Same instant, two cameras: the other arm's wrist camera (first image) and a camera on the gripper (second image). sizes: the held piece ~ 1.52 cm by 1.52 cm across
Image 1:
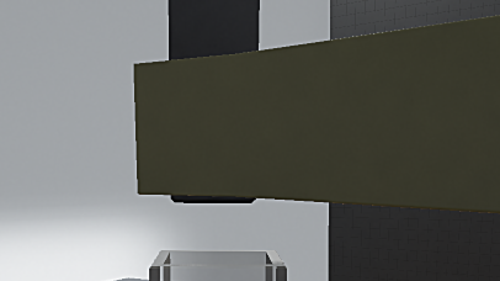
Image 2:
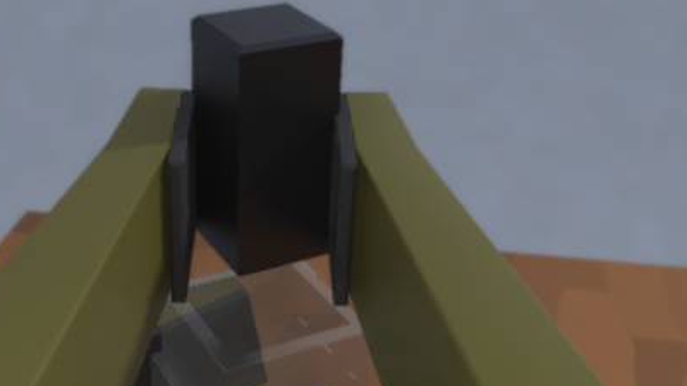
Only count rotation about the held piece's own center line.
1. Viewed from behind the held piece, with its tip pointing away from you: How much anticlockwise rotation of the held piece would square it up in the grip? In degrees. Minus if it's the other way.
-27
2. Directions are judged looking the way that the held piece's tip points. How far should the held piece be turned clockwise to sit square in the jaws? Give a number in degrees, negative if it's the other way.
+27
